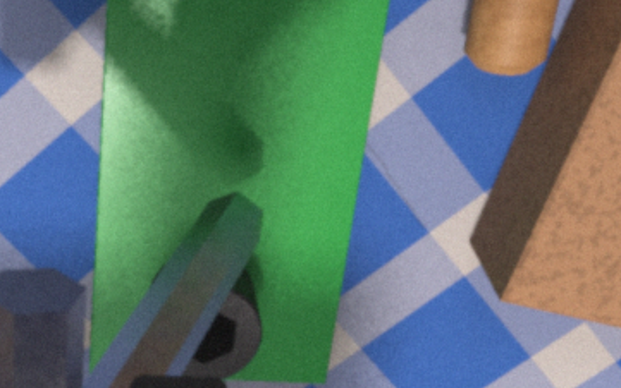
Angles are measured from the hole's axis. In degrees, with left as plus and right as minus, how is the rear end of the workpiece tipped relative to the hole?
+19.0°

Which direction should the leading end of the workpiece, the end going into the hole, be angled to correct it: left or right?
left

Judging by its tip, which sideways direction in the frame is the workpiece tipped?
Right

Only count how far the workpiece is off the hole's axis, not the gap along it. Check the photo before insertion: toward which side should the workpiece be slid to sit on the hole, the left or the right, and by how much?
The left, 6.5 mm

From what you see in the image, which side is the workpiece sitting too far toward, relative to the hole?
The right

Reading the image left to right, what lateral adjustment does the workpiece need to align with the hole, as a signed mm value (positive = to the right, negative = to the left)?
-6.5 mm

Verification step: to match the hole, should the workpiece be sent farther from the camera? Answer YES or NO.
YES
